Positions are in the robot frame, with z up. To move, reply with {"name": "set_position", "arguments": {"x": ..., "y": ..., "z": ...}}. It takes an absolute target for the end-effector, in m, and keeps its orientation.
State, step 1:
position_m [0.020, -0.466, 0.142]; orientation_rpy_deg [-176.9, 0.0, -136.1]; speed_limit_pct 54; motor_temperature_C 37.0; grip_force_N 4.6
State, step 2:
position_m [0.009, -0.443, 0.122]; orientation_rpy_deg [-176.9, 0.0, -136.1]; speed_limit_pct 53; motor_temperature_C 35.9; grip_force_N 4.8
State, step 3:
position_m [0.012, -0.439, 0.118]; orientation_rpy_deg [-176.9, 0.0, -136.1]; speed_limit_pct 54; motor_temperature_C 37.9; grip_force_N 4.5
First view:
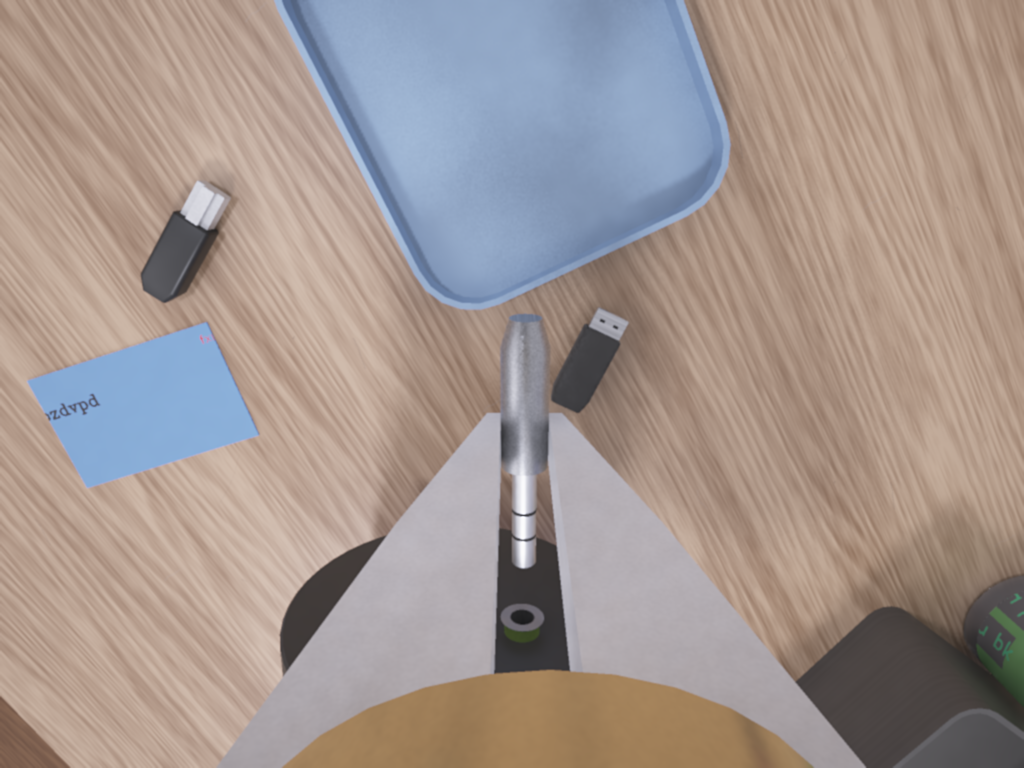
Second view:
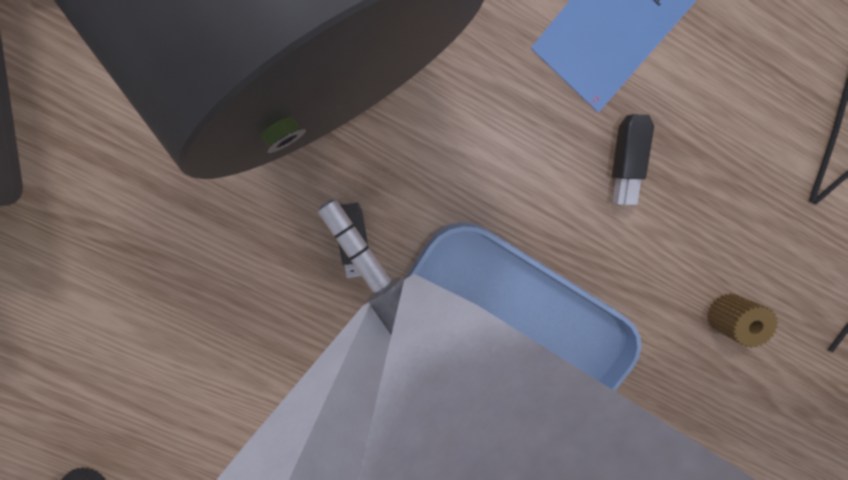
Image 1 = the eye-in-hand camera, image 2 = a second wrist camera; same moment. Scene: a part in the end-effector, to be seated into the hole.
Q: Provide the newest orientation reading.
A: [-176.9, 0.0, -136.1]
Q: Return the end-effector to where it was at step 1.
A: {"name": "set_position", "arguments": {"x": 0.020, "y": -0.466, "z": 0.142}}
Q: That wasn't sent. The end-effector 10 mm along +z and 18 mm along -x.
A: {"name": "set_position", "arguments": {"x": -0.006, "y": -0.439, "z": 0.128}}
